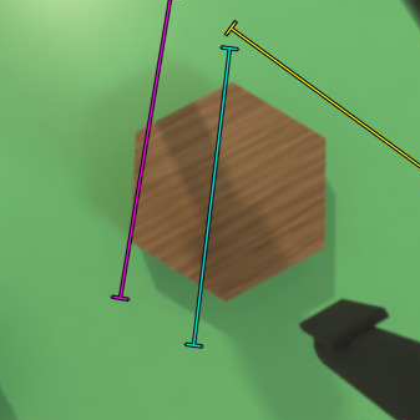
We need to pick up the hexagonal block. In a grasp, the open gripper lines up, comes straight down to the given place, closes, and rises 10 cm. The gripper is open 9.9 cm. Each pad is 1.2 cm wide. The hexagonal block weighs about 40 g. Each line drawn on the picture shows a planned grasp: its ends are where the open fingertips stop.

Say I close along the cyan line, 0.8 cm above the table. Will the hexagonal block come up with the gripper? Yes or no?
Yes
